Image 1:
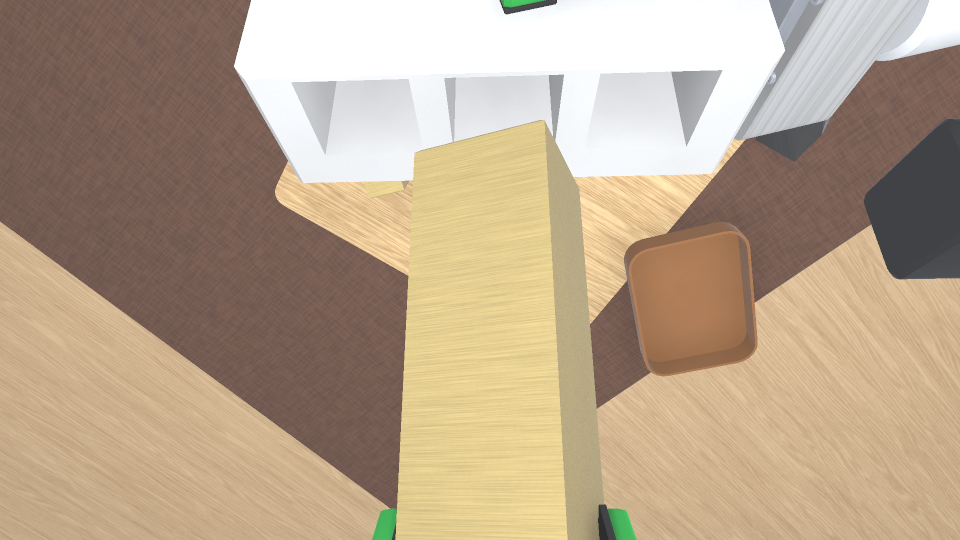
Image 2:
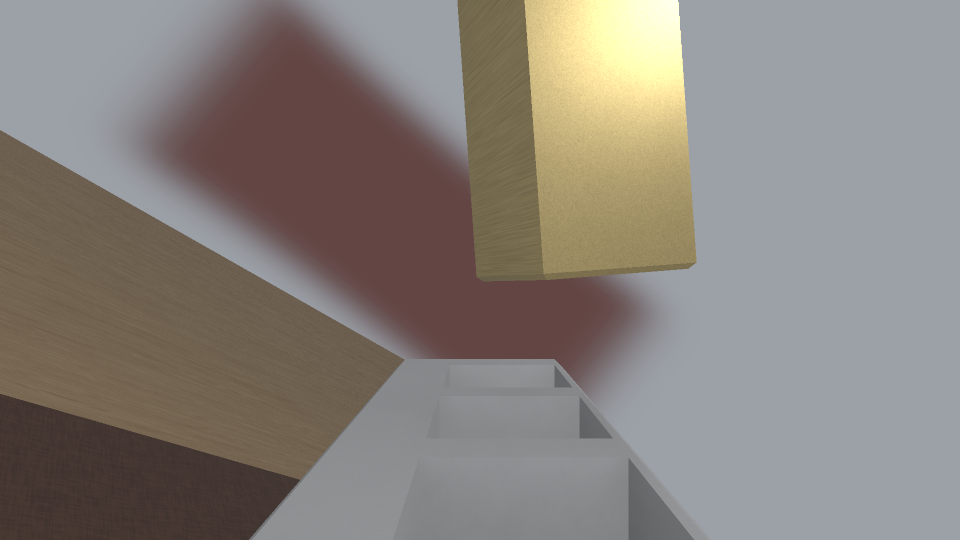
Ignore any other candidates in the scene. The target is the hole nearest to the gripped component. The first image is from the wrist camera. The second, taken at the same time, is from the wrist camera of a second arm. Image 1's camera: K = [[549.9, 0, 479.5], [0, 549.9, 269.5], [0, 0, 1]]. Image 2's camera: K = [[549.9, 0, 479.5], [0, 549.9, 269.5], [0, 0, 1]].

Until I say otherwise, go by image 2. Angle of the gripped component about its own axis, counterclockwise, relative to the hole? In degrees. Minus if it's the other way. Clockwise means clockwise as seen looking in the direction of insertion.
21
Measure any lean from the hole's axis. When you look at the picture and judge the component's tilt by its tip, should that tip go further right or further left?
The tip should go further left.
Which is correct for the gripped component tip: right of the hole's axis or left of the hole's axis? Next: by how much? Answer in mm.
Right, 13.5 mm
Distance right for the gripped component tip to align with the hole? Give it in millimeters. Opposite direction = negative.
-13.5
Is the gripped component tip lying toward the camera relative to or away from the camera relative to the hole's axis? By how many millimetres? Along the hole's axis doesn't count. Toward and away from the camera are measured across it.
Away, 2.8 mm
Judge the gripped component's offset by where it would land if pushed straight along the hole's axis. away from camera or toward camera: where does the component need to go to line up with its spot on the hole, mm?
toward camera, 2.8 mm
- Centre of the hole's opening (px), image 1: (503, 117)
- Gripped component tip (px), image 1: (501, 168)
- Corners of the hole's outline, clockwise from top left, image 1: (444, 77), (564, 74), (554, 150), (453, 152)
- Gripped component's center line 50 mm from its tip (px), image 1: (505, 355)
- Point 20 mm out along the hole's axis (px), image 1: (505, 170)
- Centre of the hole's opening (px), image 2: (513, 414)
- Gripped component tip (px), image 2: (577, 275)
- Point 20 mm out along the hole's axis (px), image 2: (513, 319)
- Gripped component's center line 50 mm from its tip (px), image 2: (561, 41)
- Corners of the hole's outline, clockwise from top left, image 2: (439, 396), (579, 396), (613, 438), (425, 438)
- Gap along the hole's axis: 29.1 mm
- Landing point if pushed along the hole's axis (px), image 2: (577, 412)
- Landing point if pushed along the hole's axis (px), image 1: (499, 84)
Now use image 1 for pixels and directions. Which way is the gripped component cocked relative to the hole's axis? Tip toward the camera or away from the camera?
Toward
